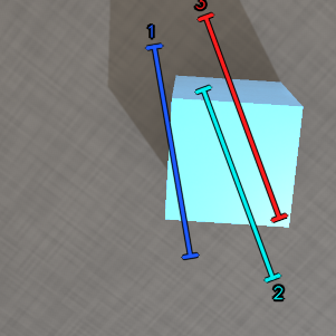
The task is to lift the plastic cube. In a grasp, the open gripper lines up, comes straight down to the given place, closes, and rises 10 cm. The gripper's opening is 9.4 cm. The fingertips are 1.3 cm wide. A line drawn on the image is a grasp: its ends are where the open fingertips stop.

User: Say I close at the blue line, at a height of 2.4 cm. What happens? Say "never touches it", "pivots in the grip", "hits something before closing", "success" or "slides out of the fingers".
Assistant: success
